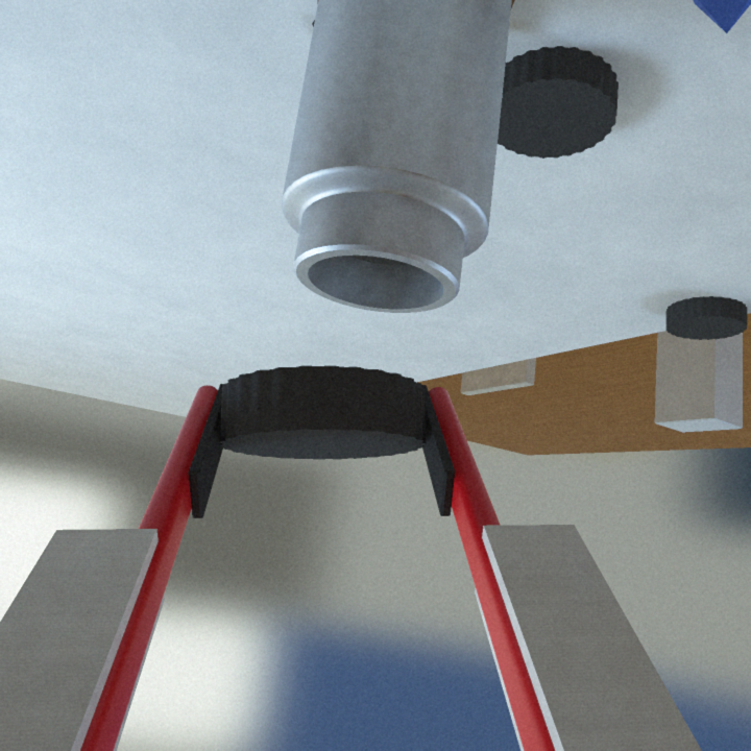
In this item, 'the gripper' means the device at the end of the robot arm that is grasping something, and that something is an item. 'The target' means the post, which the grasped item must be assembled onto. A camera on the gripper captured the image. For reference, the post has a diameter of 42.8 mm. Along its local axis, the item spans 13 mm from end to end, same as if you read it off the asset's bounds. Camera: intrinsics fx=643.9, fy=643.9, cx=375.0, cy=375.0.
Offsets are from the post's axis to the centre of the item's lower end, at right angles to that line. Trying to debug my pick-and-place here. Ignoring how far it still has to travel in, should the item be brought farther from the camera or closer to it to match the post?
Farther

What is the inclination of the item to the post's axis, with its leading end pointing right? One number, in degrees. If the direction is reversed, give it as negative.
-8

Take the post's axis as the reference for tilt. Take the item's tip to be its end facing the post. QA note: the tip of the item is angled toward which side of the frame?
Left

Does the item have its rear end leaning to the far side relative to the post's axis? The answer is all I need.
No

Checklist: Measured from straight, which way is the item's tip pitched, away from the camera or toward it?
The tip is pitched 2° away from the camera.
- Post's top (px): x=375, y=284
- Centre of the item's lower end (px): x=324, y=391
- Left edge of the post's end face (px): x=296, y=272
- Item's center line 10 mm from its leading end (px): x=323, y=433
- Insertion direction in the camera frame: [0.13, -0.96, 0.23]
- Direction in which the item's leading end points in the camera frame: [-0.01, -0.97, 0.25]
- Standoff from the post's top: 30 mm
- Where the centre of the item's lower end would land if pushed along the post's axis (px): x=342, y=275
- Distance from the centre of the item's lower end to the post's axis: 9 mm
